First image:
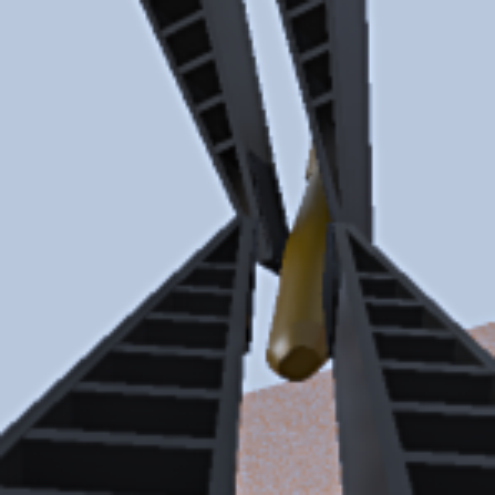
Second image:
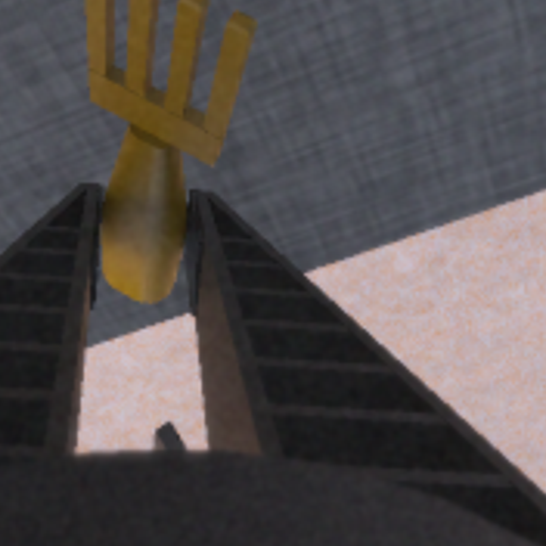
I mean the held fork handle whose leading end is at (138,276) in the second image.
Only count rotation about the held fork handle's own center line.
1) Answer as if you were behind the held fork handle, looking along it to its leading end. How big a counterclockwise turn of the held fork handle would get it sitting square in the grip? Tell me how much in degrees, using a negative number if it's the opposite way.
26

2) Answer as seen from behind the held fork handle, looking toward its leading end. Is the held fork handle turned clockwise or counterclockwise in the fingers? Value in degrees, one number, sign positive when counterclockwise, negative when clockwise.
-26

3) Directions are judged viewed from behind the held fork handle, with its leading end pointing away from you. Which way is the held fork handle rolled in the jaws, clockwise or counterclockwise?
Clockwise

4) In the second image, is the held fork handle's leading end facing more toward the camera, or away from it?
Away
